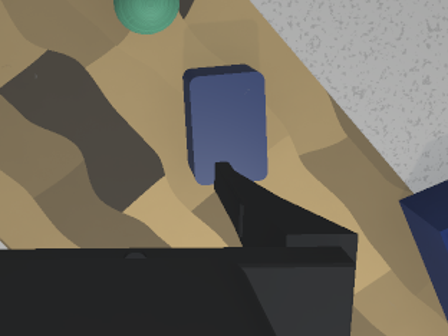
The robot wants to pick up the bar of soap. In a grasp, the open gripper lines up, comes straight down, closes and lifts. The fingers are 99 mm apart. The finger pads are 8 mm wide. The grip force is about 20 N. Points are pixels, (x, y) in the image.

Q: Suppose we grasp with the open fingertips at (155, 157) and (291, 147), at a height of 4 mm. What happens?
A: It's held firmly, and lifts cleanly.
